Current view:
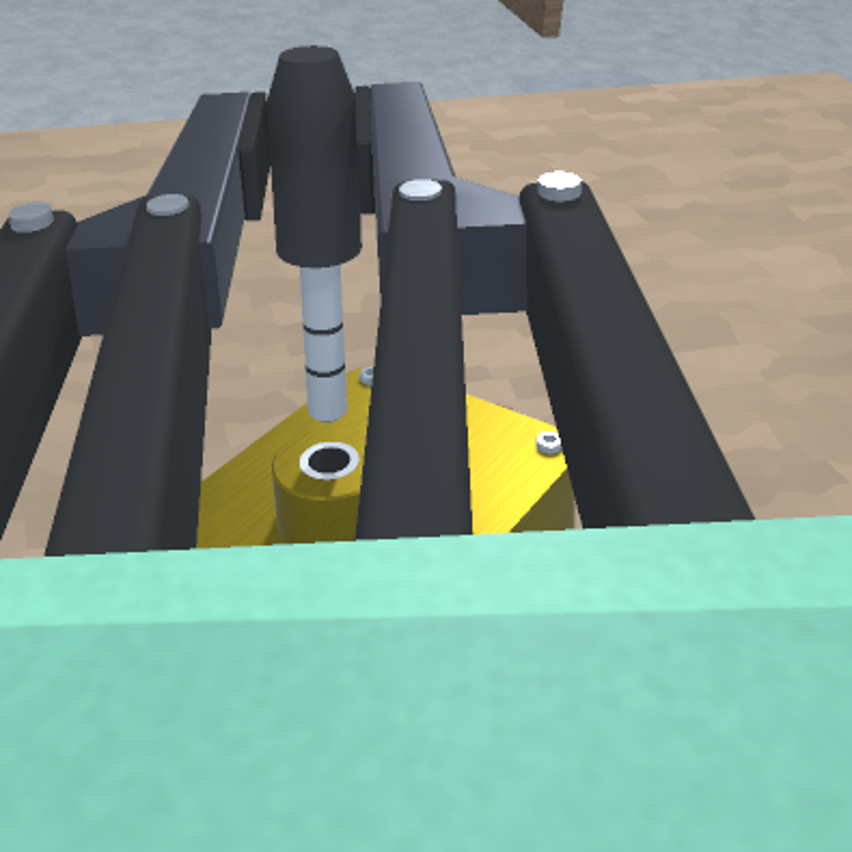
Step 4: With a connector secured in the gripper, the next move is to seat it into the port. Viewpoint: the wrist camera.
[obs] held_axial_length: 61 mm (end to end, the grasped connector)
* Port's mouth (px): (329, 460)
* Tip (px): (327, 414)
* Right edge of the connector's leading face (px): (341, 413)
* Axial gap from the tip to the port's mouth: 0.006 m
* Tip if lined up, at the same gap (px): (326, 429)
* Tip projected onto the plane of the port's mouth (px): (330, 445)
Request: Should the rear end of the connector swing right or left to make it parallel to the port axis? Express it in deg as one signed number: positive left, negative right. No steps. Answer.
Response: +1
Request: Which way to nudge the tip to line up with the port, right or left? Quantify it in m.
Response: 0.000 m
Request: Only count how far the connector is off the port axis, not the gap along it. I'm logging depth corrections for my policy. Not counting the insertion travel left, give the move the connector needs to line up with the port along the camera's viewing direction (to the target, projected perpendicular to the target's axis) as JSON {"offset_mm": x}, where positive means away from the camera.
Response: {"offset_mm": -4}
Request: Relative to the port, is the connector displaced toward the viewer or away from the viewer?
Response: Away from the viewer
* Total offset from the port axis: 0.004 m
